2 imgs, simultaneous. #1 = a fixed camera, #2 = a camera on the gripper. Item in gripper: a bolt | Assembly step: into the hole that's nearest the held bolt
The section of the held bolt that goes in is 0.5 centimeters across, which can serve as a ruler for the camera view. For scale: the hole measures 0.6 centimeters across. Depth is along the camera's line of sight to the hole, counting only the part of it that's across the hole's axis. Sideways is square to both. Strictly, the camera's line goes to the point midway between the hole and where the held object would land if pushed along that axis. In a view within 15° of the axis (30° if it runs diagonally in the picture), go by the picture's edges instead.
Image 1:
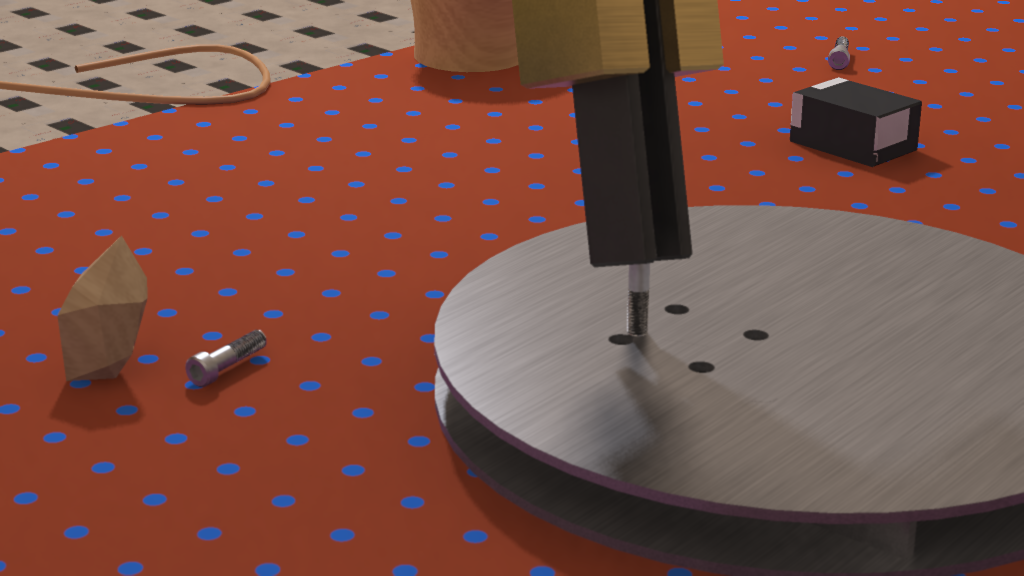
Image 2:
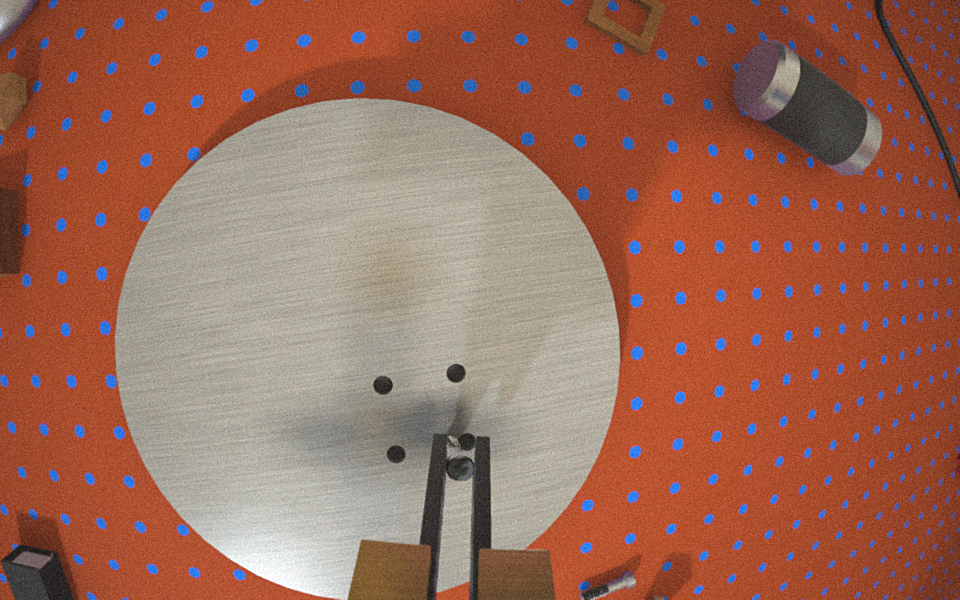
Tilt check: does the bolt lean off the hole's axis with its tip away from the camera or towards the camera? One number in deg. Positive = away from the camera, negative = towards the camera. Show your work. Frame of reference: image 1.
If it were straight, the bolt would be seen about 65° from end-on
It's seen about 65° from end-on
Its tail end leans 65 - 65 = 0°
Answer: 0
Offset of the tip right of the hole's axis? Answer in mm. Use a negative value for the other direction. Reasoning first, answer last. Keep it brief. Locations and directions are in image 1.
Tip at (637, 332), hole at (621, 339)
Gap along the axis ≈ 0.2 mm
Pushed straight in, it lands at (637, 333)
Its miss has a component of 15.9 px right
Scale that way ≈ 4.32 px/mm
Offset = 15.9 / 4.32 = 3.7 mm
Answer: 3.7
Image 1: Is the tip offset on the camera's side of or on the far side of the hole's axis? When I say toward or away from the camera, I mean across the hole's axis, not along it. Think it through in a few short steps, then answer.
Image 1: tip at (637, 332), hole at (621, 339)
Image 2: tip at (450, 442), hole at (467, 442)
Let g be the gap along the axis, d the offset away from image 1's camera, and s the offset to the right in image 1
s ≈ 3.7 mm
In image 1 it looks 1.7 mm out along the axis: 0.91 g + 0.42 d = 1.7
In image 2 it looks -4.8 mm across the axis (right is positive): -0.93 d - 0.36 s = -4.8
Solving: g = 0.1 mm, d = 3.7 mm
Answer: far side
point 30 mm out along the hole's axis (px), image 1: (625, 218)
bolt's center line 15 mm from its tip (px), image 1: (639, 273)
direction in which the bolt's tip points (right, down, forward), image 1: [0.00, 0.91, 0.41]
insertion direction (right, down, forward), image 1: [-0.01, 0.92, 0.40]
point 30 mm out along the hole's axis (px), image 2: (483, 478)
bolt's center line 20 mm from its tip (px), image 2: (459, 465)
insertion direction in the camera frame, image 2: [-0.17, -0.05, 0.98]
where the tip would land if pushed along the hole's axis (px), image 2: (450, 442)
